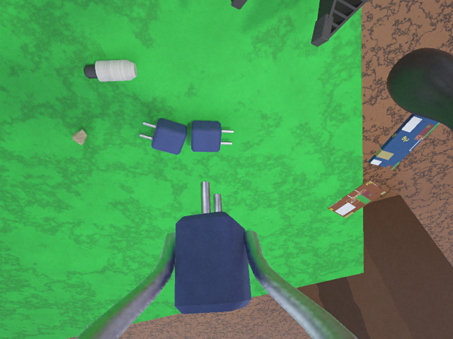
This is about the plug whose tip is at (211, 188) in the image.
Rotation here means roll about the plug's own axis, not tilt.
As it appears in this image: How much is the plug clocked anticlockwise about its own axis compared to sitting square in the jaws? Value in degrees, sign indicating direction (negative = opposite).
18
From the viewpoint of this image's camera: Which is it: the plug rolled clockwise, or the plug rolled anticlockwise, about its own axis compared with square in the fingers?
Anticlockwise
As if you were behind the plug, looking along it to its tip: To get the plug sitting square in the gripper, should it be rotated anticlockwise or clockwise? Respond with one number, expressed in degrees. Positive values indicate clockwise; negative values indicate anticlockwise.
18
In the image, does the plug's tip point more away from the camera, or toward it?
Away
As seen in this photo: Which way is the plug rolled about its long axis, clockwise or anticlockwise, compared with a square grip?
Anticlockwise
